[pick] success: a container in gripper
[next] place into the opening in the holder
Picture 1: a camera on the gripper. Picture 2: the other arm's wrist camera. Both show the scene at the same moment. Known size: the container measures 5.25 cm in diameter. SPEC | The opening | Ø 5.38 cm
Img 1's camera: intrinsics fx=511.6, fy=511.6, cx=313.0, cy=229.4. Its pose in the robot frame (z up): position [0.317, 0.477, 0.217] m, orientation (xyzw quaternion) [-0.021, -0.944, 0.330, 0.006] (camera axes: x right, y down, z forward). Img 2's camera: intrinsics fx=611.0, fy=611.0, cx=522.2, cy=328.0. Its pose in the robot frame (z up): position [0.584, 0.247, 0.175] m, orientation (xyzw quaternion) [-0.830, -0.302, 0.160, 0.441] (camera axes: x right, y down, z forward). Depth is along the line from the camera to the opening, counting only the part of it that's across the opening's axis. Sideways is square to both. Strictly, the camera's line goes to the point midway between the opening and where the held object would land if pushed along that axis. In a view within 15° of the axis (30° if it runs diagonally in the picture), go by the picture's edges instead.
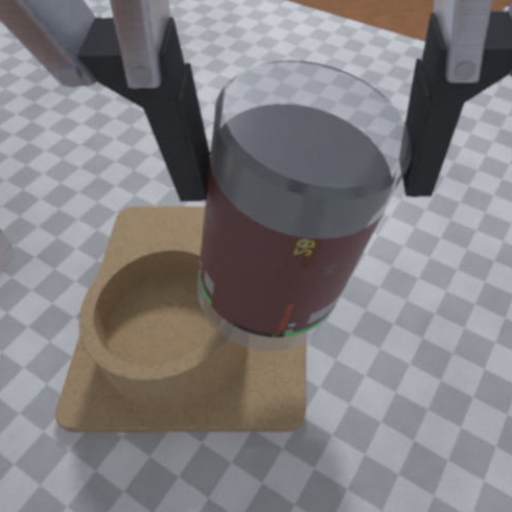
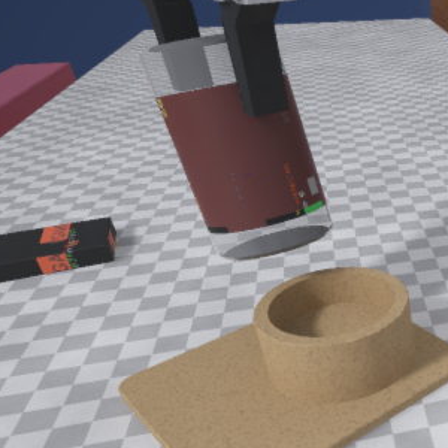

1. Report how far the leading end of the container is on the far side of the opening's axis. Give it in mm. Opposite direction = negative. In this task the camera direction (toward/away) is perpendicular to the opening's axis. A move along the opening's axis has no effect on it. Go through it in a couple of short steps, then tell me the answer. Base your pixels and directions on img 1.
Img 1: leading end at (266, 289), opening at (161, 303)
Img 2: leading end at (278, 241), opening at (332, 302)
Let g be the gap along the axis, d the offset away from img 1's camera, and s the offset to the right in img 1
s ≈ 40.5 mm
In img 1 it looks -12.3 mm out along the axis: 0.56 g + 0.82 d - 0.13 s = -12.3
In img 2 it looks 31.9 mm out along the axis: 0.87 g - 0.37 d + 0.33 s = 31.9
Solving: g = 13.7 mm, d = -17.9 mm
Answer: -17.9

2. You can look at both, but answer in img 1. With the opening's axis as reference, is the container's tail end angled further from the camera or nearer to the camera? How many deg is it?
Nearer, 5 degrees
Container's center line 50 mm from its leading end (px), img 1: (291, 206)
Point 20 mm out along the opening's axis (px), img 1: (149, 276)
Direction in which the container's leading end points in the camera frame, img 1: [-0.22, 0.61, 0.76]
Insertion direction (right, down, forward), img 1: [0.00, 0.62, 0.78]
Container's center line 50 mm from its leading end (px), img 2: (239, 131)
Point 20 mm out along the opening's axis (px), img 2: (324, 261)
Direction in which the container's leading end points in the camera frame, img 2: [0.17, 0.89, 0.42]
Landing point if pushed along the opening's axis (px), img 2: (284, 267)
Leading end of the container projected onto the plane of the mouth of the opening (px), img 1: (269, 307)

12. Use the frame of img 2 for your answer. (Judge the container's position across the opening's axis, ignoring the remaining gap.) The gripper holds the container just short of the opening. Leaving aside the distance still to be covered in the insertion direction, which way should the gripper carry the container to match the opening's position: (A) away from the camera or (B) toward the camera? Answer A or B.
B

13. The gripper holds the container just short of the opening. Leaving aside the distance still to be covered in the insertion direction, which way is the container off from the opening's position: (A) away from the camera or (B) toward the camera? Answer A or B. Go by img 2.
A
